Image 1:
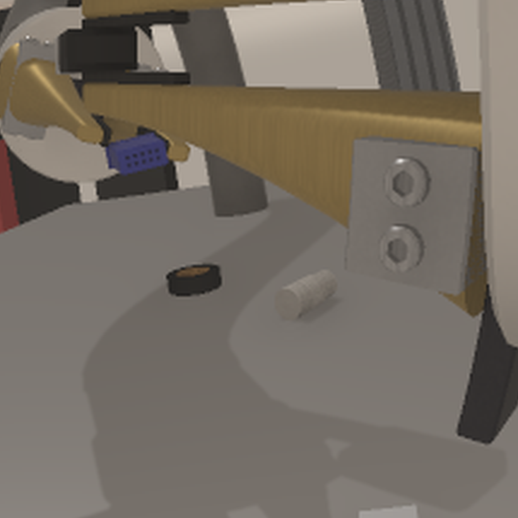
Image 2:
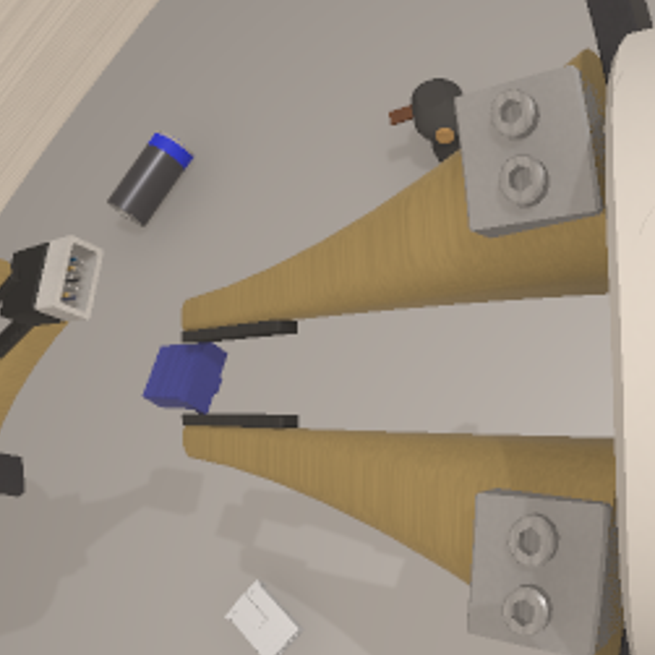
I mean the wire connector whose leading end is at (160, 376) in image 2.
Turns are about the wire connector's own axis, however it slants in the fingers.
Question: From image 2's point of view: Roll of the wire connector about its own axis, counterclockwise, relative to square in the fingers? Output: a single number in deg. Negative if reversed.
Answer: -25
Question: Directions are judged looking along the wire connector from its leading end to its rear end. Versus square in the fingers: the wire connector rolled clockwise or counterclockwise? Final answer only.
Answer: Counterclockwise
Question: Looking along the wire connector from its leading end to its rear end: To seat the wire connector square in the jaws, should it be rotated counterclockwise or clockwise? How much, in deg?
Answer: 25° clockwise
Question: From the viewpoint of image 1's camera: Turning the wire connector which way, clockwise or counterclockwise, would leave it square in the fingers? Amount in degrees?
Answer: 25° clockwise
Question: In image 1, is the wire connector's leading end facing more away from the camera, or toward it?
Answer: Toward
